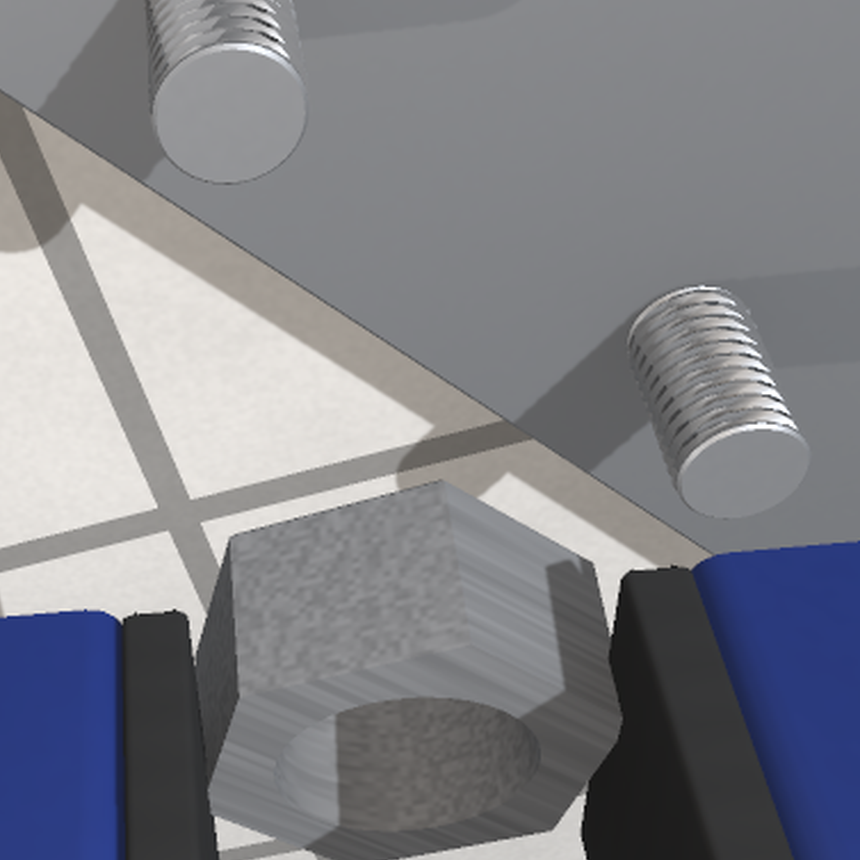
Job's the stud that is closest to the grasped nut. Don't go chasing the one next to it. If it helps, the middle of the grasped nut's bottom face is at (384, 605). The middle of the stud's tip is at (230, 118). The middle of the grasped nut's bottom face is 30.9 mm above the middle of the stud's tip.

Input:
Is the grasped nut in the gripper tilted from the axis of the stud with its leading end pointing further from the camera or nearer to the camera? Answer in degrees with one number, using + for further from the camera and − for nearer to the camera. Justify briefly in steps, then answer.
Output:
Leading end at (384, 605)
10 mm back along its center line: (417, 853)
If it were straight, that would be at (423, 835)
The difference has a component of 19.2 px further from the camera
At about 17.3 px/mm, that's 19.2 / 17.3 = 1.1 mm
Its back end leans asin(1.1 / 10) = 6° that way, so its leading end points nearer to the camera
=> -6
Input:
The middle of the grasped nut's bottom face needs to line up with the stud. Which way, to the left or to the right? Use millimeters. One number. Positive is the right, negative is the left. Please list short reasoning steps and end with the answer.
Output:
Leading end at (384, 605), stud at (230, 118)
Gap along the axis ≈ 30.9 mm
Pushed straight on, it lands at (306, 146)
Its miss has a component of 71.5 px to the right
Scale that way ≈ 20.59 px/mm
Offset = 71.5 / 20.59 = 3.5 mm
=> -3.5
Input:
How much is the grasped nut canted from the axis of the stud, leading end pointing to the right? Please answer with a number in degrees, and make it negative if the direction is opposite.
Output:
2
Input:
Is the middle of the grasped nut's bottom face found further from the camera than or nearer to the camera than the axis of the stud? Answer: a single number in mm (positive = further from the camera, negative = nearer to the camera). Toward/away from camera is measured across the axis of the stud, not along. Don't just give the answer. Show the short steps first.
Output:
Leading end at (384, 605), stud at (230, 118)
Gap along the axis ≈ 30.9 mm
Pushed straight on, it lands at (306, 146)
Its miss has a component of 40.9 px further from the camera
Scale that way ≈ 17.97 px/mm
Offset = 40.9 / 17.97 = 2.3 mm
=> 2.3
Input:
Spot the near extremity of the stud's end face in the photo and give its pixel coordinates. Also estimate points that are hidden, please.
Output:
(219, 46)
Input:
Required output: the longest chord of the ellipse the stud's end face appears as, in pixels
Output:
158 px
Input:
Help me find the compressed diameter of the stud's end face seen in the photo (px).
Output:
139 px
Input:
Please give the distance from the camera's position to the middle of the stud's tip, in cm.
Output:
8.2 cm
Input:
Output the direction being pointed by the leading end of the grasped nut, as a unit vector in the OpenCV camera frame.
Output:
[0.00, -0.80, 0.59]
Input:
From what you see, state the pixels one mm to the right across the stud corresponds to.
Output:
20.7
